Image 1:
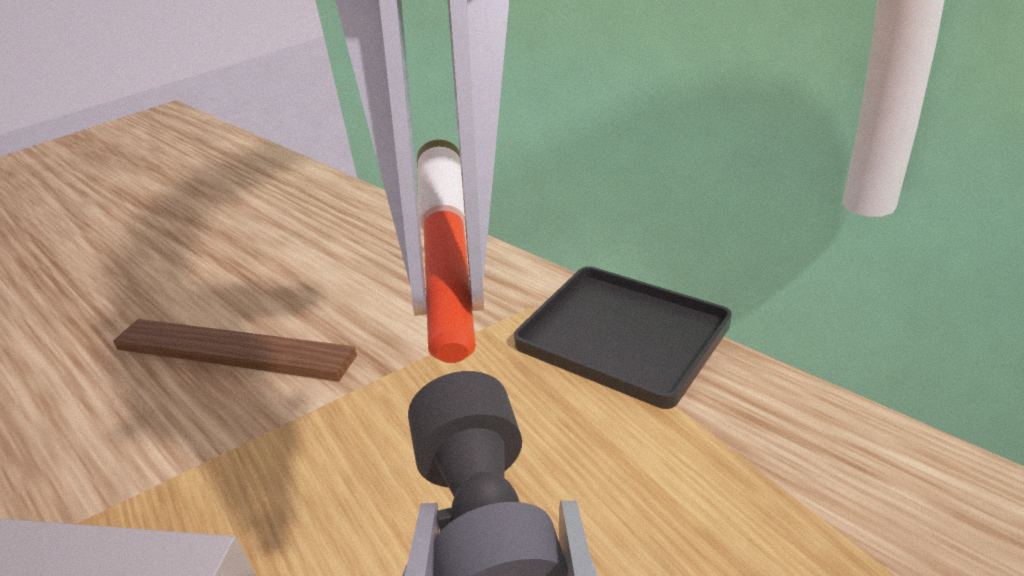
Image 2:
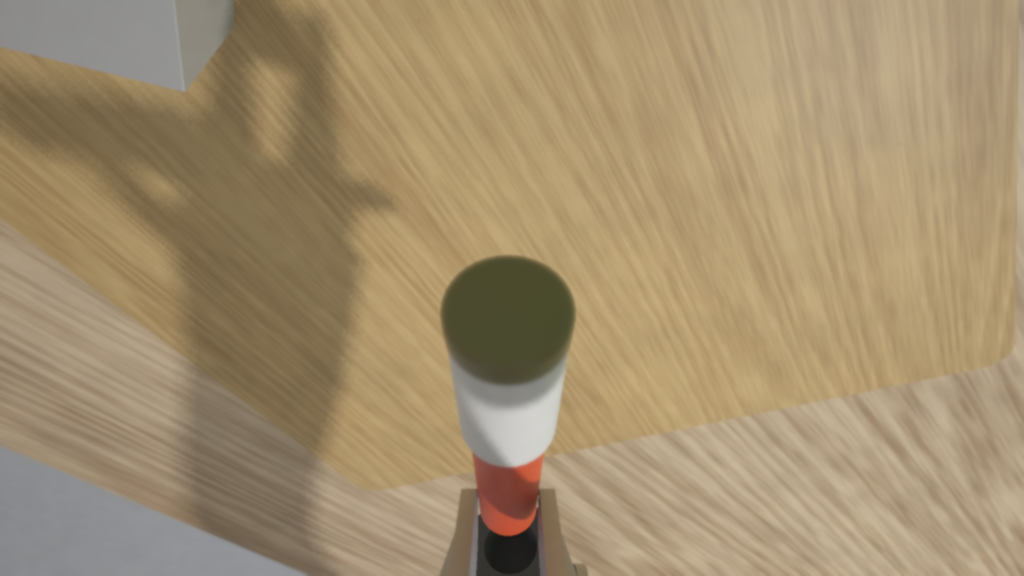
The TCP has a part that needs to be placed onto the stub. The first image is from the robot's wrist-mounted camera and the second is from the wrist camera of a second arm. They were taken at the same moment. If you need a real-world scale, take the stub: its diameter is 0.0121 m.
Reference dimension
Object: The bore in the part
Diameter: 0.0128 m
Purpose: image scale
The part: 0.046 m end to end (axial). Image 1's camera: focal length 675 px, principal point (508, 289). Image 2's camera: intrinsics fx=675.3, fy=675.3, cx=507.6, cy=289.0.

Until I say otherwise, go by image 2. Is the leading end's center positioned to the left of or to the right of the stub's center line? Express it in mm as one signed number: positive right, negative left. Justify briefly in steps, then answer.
Leading end at (510, 546), stub at (508, 508)
Gap along the axis ≈ 19.0 mm
Pushed straight on, it lands at (510, 527)
Its miss has a component of 2.7 px right
Scale that way ≈ 4.67 px/mm
Offset = 2.7 / 4.67 = 0.6 mm
So: 0.6

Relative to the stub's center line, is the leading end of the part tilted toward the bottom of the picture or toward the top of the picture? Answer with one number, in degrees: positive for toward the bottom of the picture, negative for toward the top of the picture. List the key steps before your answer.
Leading end at (510, 546)
10 mm back along its center line: (515, 561)
If it were straight, that would be at (510, 555)
The difference has a component of 6.3 px toward the bottom of the picture
At about 4.26 px/mm, that's 6.3 / 4.26 = 1.5 mm
Its tail end leans asin(1.5 / 10) = 9° that way, so its leading end points toward the top of the picture
So: -9

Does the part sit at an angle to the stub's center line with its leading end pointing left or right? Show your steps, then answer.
Leading end at (510, 546)
10 mm back along its center line: (515, 561)
If it were straight, that would be at (510, 555)
The difference has a component of 5.4 px right
At about 4.03 px/mm, that's 5.4 / 4.03 = 1.3 mm
Its tail end leans asin(1.3 / 10) = 7° that way, so its leading end points left
So: Left

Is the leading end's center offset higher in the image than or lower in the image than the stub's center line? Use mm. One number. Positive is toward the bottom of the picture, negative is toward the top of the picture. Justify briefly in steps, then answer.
Leading end at (510, 546), stub at (508, 508)
Gap along the axis ≈ 19.0 mm
Pushed straight on, it lands at (510, 527)
Its miss has a component of 18.8 px toward the bottom of the picture
Scale that way ≈ 4.79 px/mm
Offset = 18.8 / 4.79 = 3.9 mm
So: 3.9
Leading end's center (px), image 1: (458, 407)
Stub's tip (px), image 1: (452, 353)
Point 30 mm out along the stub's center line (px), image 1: (459, 459)
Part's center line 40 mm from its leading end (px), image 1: (499, 567)
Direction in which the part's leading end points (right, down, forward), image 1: [-0.24, -0.59, 0.77]
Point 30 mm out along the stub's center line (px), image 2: (508, 539)
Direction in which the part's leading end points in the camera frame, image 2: [-0.13, -0.65, -0.75]
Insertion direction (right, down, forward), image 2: [0.00, -0.54, -0.84]
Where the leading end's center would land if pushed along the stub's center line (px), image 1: (453, 342)

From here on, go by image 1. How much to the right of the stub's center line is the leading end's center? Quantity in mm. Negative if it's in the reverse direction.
0.5
